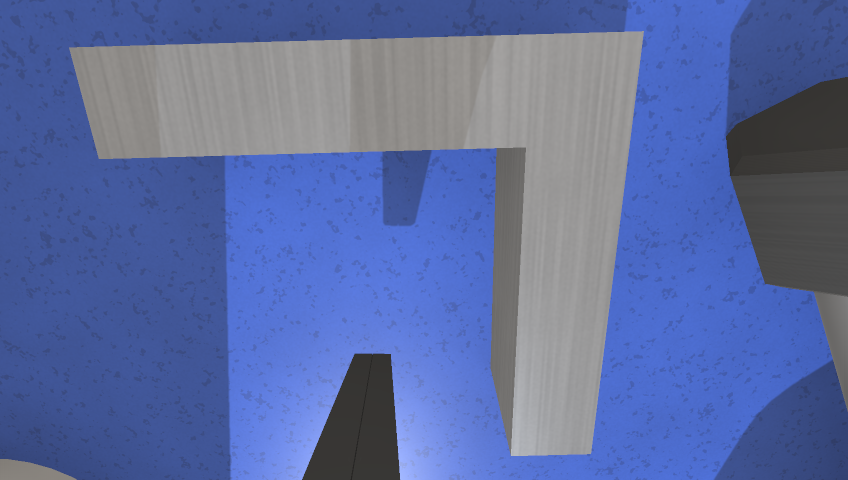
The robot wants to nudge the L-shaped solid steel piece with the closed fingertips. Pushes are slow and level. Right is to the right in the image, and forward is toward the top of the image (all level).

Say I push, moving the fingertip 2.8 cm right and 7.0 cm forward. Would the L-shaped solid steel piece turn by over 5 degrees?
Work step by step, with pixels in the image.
The push goes from (374, 377) to (513, 61).
In the image, it goes mostly up.
The center of mass is at (450, 181). Projected to the push's height, it's at (452, 191).
The push's line passes through the center of mass.
Pushing up, through the center of mass, slides it with almost no turn.
Answer: No.
